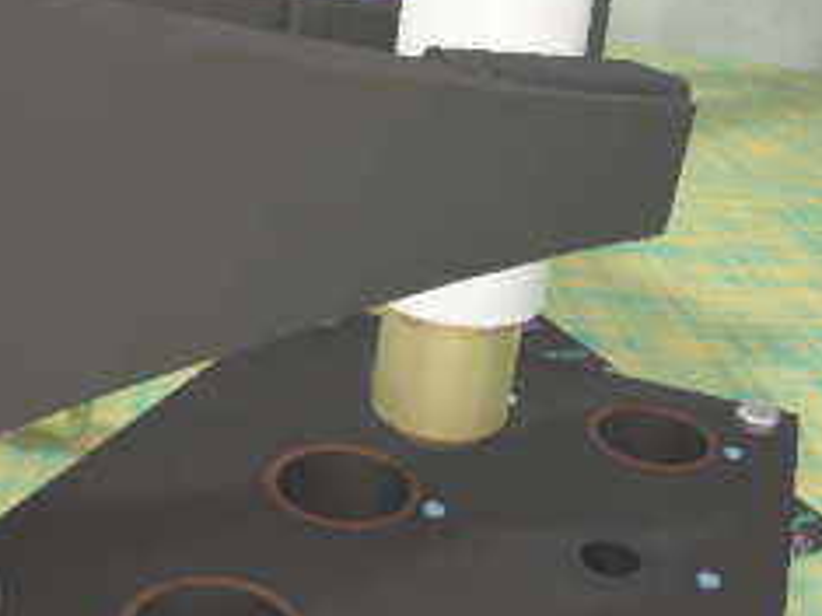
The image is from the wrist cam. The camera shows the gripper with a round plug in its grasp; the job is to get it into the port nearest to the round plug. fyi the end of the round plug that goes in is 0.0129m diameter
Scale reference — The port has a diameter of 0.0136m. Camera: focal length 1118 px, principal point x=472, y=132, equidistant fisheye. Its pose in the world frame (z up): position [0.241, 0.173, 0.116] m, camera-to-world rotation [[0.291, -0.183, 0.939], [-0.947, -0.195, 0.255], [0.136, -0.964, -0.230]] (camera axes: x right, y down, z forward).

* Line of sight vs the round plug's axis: 62°
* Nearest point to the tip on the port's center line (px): x=352, y=403
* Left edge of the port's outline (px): x=277, y=475
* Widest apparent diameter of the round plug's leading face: 94 px
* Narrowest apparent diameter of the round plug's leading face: 44 px
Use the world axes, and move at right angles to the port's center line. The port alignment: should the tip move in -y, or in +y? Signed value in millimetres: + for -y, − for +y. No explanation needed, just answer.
-8
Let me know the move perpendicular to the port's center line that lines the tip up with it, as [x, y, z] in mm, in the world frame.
[-0.5, 8.5, 0.0]
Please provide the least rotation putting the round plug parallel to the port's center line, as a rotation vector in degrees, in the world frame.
[0, 0, 0]
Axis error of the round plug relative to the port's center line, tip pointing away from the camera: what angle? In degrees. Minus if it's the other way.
0
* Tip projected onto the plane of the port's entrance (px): x=424, y=506
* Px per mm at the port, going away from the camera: 5.2
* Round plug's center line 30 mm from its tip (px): x=480, y=120
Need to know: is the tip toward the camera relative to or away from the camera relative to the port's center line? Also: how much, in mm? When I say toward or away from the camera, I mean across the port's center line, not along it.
Toward, 2 mm
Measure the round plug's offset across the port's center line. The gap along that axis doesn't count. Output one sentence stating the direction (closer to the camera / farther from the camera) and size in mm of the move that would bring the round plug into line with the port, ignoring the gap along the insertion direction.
Move it 2 mm farther from the camera.
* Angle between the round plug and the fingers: 87°
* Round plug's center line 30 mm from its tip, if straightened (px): x=480, y=120
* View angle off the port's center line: 58°
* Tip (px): x=436, y=424
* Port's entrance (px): x=344, y=484
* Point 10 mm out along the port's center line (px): x=353, y=398
